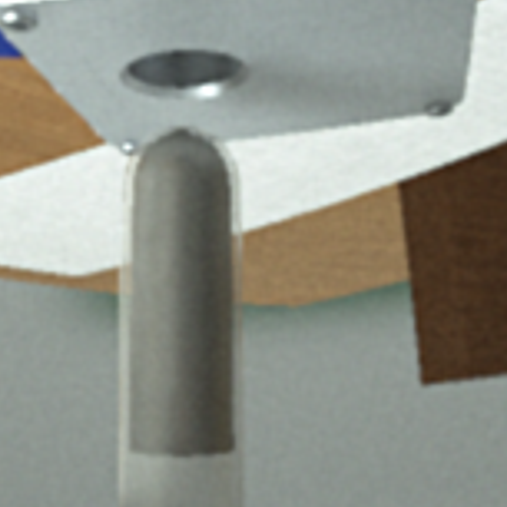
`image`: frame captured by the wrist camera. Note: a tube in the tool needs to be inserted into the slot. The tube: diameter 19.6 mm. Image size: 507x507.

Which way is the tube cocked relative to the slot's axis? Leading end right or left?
right
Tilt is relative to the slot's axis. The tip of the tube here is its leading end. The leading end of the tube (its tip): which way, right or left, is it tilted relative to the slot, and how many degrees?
Right, 1.8°
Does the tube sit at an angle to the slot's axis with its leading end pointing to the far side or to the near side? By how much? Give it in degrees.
5.6 degrees to the near side
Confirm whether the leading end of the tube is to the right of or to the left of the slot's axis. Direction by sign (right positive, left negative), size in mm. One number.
-1
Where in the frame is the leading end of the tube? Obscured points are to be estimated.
(181, 128)
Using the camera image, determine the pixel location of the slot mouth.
(184, 75)
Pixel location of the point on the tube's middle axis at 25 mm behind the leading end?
(181, 272)
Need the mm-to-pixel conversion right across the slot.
5.7
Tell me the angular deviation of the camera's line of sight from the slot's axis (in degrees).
67.7
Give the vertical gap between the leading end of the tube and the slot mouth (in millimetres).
10
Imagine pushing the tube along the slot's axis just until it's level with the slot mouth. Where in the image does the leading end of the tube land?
(180, 73)
